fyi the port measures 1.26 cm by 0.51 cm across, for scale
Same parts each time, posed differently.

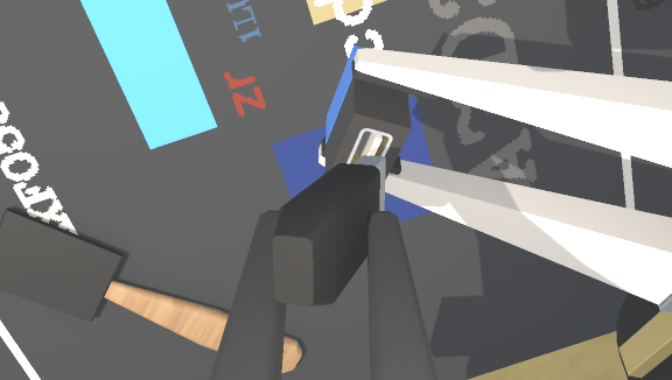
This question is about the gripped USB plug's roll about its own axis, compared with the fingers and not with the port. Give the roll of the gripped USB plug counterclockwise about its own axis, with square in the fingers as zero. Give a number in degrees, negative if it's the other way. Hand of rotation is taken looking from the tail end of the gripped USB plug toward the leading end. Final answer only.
0

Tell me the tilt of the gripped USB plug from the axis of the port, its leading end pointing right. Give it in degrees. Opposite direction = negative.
+14

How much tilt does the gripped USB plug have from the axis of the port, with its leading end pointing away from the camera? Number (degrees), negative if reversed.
+28

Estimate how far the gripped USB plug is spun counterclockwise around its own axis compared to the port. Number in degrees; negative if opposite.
+22

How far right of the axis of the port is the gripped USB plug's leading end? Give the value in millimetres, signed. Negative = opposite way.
+1

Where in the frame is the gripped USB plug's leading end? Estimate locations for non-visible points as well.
(373, 187)

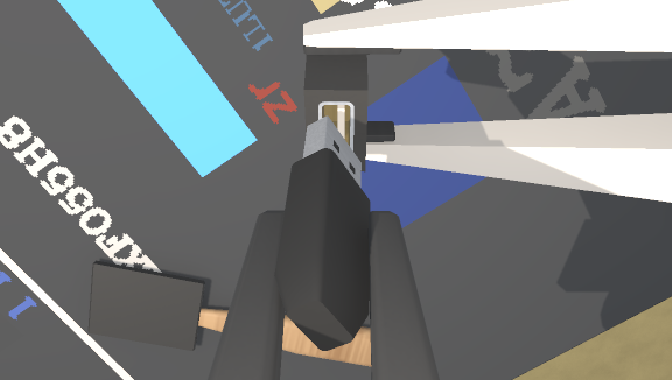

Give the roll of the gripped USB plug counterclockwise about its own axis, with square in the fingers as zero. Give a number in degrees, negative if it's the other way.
+32

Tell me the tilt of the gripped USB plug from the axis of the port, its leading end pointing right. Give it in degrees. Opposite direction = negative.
+2

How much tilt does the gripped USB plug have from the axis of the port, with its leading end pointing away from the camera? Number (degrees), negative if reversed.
+5

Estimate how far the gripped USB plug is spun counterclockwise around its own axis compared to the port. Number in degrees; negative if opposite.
+32

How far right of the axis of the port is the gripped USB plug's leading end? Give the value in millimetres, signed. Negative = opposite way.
0

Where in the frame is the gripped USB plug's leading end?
(335, 144)

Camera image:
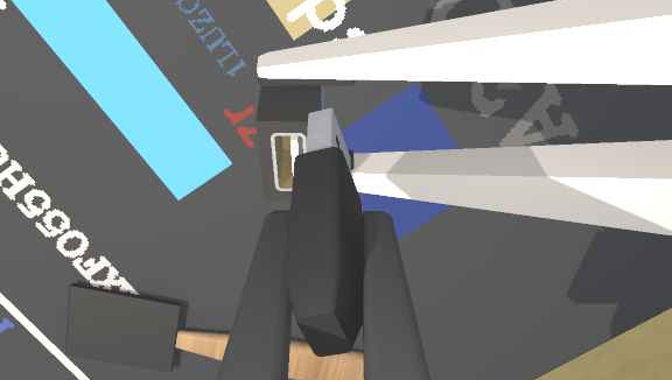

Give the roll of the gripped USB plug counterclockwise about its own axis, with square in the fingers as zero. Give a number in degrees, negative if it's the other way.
+16

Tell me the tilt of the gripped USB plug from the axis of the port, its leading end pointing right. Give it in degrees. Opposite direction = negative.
0

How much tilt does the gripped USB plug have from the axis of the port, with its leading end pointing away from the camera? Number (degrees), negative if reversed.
-1

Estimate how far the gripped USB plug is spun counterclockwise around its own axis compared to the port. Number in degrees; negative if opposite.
+16

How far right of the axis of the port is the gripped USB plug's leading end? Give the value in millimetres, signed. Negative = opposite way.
+7

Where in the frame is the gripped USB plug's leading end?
(330, 136)

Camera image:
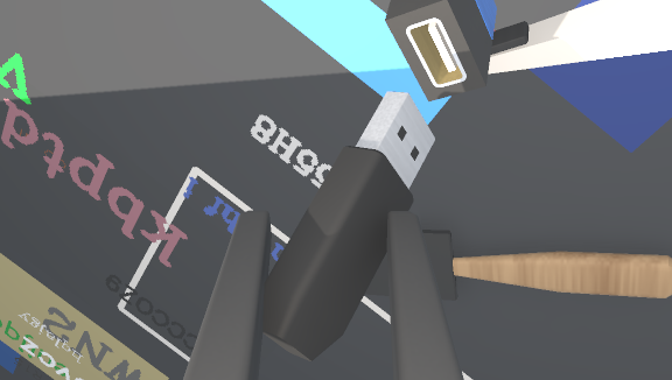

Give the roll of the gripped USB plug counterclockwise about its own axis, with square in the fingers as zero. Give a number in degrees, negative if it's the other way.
+32

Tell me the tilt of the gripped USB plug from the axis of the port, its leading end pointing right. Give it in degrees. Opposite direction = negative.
+15

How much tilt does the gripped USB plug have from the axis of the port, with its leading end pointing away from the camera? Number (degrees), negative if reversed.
-16

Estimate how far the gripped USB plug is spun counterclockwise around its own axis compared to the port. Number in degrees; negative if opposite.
-3

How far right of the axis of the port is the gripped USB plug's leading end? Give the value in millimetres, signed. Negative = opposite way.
-2

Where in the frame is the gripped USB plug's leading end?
(412, 115)

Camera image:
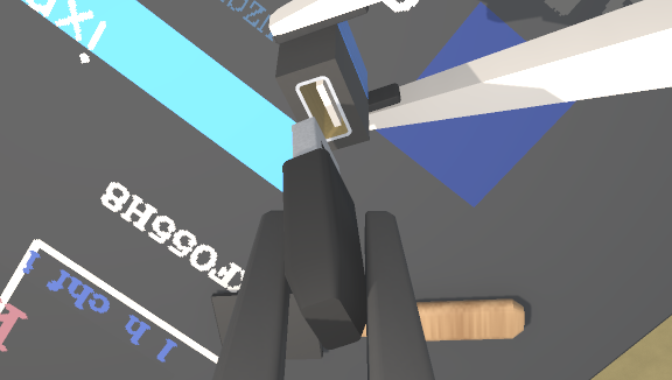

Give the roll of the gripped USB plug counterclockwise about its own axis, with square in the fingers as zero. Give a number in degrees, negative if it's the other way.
+22

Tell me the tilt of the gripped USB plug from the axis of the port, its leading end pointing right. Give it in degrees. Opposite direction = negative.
-4

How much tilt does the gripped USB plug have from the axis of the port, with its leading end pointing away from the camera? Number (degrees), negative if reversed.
+6

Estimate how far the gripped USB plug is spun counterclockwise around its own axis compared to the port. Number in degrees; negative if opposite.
+1

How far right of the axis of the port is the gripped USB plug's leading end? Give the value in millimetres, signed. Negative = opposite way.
-1

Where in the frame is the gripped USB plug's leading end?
(315, 146)

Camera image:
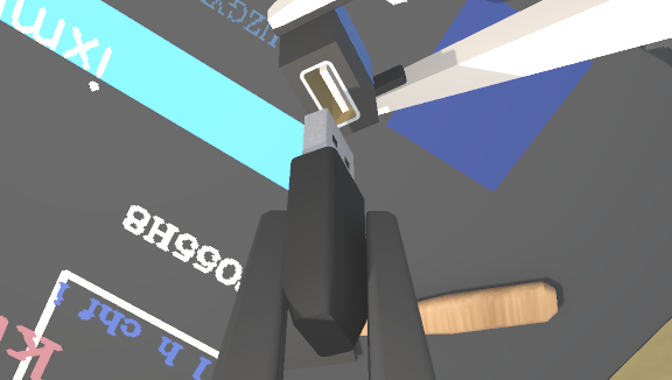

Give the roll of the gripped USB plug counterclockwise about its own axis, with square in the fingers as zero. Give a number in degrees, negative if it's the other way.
+24

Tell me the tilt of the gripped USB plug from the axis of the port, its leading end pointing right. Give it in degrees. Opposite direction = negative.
+3

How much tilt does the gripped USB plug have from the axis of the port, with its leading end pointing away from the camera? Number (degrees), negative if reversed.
-1

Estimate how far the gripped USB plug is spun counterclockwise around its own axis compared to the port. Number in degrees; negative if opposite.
-2

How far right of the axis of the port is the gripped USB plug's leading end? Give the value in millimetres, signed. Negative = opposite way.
-1

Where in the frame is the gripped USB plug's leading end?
(329, 136)

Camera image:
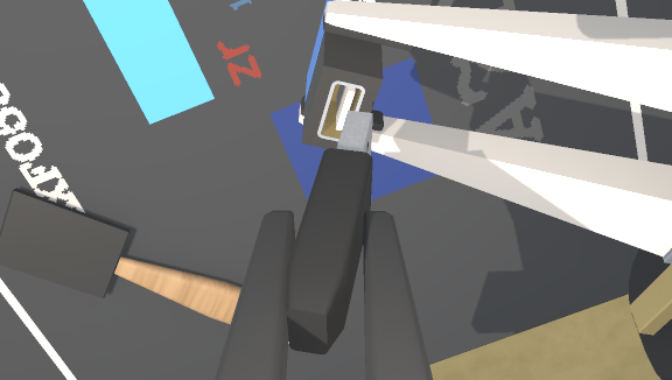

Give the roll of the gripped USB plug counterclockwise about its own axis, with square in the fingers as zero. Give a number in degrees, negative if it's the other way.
0

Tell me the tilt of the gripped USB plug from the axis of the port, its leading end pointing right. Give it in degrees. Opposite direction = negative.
+10

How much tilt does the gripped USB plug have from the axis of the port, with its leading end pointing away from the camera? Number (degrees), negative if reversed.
+2

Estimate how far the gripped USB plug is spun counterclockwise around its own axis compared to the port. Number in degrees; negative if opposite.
+15

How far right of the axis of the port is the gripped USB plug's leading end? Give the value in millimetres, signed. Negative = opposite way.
+4

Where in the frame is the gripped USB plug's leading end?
(359, 138)

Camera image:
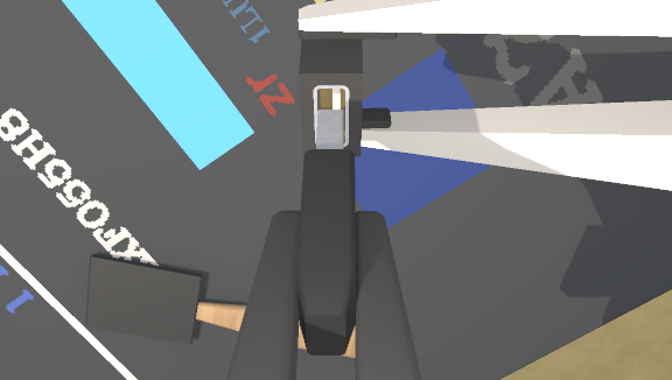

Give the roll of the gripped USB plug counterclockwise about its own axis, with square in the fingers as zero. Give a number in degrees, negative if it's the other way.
0

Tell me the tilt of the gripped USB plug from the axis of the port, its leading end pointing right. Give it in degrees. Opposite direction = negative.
0

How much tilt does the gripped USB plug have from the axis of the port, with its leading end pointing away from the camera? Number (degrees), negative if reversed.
0

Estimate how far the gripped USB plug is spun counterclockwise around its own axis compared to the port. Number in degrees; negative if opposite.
0

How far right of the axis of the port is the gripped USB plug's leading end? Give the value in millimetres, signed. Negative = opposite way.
0

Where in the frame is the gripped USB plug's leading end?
(331, 136)
